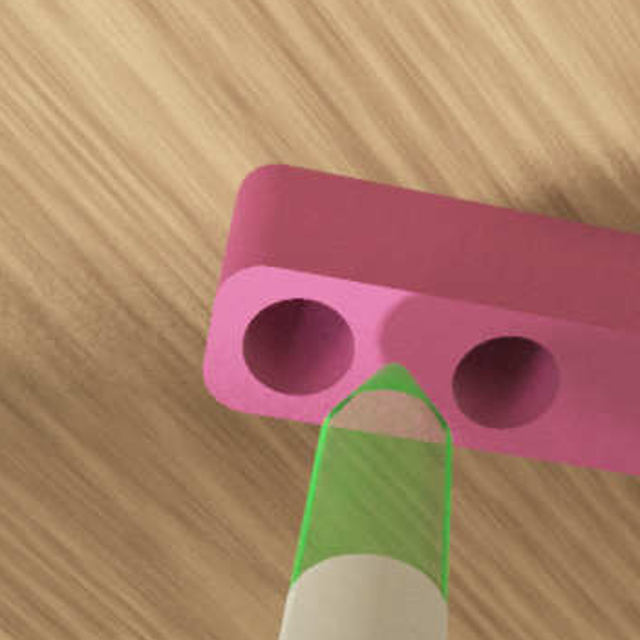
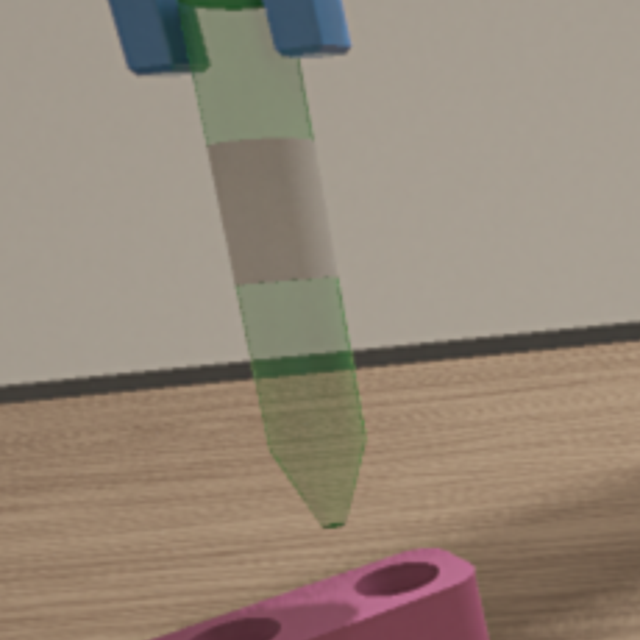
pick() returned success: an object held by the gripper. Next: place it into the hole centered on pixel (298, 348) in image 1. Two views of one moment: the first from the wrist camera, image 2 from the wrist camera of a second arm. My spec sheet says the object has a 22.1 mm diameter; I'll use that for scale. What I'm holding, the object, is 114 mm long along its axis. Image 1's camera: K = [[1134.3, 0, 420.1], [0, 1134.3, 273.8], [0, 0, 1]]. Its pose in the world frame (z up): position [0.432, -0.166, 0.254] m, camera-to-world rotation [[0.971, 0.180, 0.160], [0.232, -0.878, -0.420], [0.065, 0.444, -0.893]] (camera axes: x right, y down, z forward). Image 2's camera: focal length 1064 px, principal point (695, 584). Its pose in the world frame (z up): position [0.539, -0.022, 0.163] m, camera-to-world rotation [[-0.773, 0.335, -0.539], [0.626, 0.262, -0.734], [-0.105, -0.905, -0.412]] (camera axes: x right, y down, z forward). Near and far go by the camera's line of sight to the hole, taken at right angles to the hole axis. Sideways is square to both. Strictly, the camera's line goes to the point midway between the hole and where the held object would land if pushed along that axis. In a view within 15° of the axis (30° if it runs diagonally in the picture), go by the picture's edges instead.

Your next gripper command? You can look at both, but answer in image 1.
Tilt the object's rear end 6° right and 3° towards the camera, pivoting on its tip. Move the object 18.0 mm left and 7.5 mm away from the camera. Then slide it straight in.
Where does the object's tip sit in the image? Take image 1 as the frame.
(393, 375)
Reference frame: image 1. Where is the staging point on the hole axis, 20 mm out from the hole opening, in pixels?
(295, 402)
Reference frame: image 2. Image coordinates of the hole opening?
(397, 578)
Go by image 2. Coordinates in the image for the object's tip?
(334, 525)
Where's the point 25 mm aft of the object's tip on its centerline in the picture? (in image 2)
(314, 422)
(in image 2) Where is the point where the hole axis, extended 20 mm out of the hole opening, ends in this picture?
(380, 508)
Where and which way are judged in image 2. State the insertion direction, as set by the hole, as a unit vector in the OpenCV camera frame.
[0.10, 0.90, 0.41]
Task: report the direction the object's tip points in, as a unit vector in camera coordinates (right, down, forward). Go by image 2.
[0.08, 0.95, 0.30]
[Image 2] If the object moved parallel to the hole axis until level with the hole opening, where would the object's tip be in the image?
(356, 611)
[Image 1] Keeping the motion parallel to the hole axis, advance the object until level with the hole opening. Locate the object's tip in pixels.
(388, 314)
